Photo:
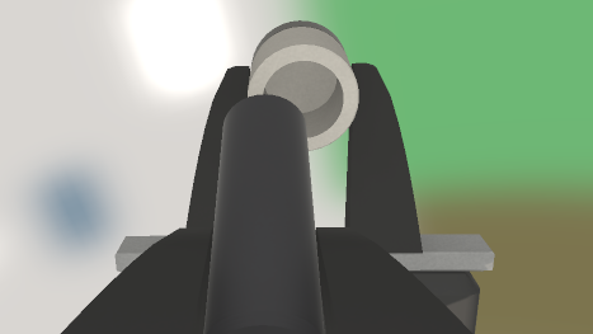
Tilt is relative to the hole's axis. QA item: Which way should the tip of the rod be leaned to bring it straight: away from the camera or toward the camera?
The tip should be leaned 13° away from the camera.

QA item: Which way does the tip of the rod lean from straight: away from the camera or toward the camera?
The tip leans 13° toward the camera.

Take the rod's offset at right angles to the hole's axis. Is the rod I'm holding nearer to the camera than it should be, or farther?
It's farther than it should be.

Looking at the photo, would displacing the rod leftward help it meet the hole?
No
